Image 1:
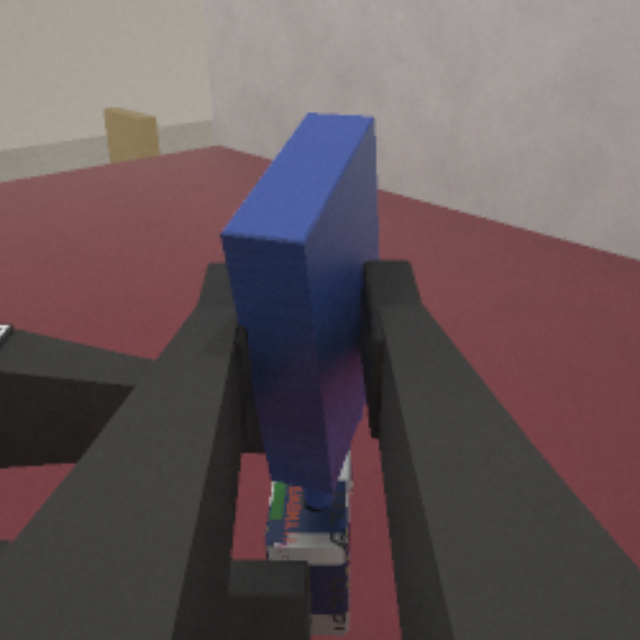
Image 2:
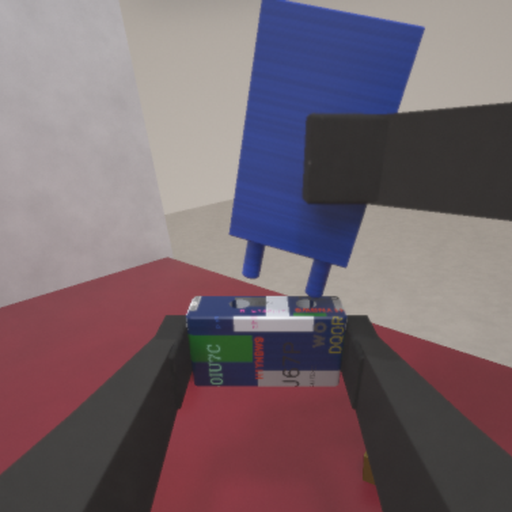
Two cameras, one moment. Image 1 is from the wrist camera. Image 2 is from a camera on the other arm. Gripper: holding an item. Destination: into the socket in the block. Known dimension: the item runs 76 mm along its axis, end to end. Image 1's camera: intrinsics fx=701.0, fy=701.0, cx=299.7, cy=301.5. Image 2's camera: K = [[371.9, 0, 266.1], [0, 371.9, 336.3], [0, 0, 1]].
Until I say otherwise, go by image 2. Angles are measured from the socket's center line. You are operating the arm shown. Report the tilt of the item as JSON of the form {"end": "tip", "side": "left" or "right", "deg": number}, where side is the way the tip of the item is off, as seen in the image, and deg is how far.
{"end": "tip", "side": "left", "deg": 11}
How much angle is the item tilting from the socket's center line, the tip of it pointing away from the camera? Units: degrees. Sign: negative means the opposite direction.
+2
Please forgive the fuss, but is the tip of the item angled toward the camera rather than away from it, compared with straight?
No
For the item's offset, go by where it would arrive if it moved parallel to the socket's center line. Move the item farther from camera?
No
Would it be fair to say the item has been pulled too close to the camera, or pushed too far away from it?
pushed
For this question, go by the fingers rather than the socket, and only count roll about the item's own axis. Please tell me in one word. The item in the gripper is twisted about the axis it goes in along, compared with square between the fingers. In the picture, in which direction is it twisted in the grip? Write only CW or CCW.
CW
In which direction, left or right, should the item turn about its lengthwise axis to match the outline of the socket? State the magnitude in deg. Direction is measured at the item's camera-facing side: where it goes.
right, 16°
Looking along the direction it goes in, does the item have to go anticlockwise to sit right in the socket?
Yes
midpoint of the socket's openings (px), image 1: [318, 463]
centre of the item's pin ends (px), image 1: [335, 455]
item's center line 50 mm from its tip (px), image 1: [318, 288]
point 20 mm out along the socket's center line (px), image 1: [315, 396]
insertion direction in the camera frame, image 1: [0.05, 0.87, 0.49]
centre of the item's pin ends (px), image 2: [281, 285]
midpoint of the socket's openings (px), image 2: [272, 303]
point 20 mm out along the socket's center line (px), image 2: [273, 249]
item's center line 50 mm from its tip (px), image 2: [317, 130]
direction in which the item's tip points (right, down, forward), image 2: [-0.19, 0.83, 0.53]
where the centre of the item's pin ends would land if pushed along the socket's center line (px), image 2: [281, 298]
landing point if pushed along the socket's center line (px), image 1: [336, 472]
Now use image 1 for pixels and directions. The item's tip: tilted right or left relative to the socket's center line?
right
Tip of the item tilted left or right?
Right
